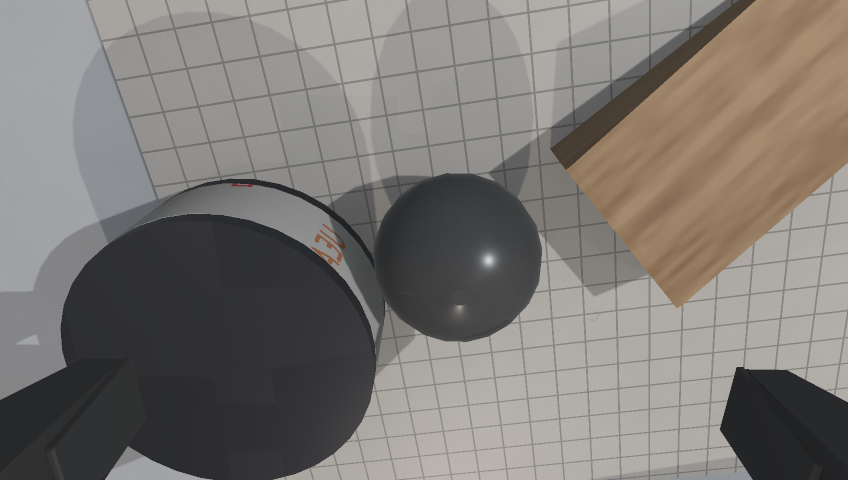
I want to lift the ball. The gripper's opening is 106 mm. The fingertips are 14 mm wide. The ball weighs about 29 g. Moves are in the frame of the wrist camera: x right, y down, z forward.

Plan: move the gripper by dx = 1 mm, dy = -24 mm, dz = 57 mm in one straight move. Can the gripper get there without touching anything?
No

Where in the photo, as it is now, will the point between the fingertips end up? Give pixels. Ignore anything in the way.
[432, 252]

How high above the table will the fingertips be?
17 mm
